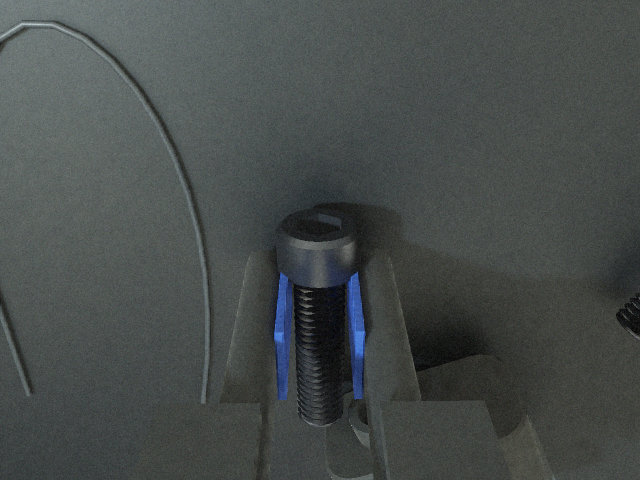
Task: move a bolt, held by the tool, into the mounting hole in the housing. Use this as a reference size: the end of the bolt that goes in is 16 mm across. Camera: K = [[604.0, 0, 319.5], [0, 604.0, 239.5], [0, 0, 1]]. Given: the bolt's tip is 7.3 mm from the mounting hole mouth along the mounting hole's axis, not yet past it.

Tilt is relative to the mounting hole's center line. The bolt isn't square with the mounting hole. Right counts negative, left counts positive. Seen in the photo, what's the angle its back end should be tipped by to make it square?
22°
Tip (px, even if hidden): (320, 411)
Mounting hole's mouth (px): (379, 405)
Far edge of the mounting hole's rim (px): (370, 390)
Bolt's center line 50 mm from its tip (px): (319, 287)
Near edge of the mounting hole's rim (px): (389, 421)
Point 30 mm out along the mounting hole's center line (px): (349, 344)
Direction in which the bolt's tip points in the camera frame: [0.01, 0.88, 0.47]
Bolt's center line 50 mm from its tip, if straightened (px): (258, 304)
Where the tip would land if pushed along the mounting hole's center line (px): (328, 424)
